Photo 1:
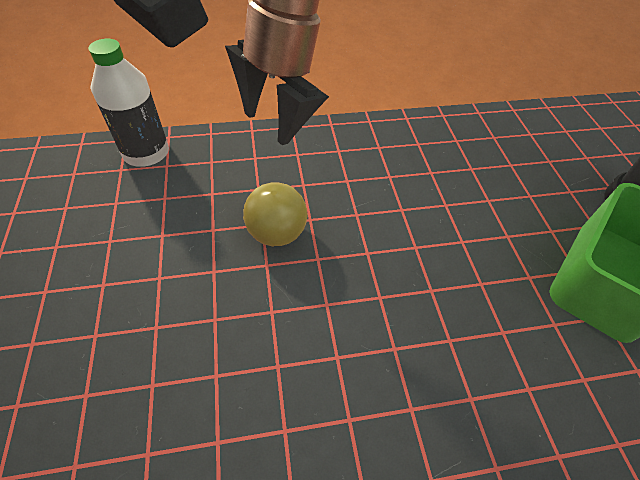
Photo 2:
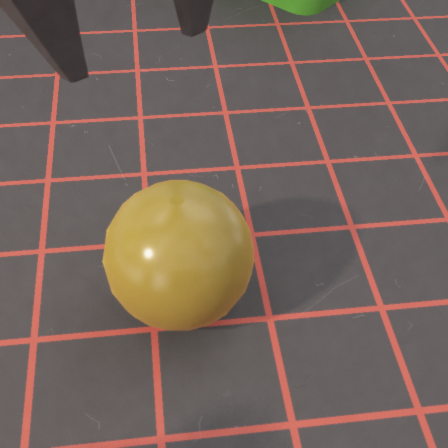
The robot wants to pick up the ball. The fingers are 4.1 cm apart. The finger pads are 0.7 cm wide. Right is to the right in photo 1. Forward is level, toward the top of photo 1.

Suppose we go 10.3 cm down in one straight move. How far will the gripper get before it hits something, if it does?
About 7.3 cm
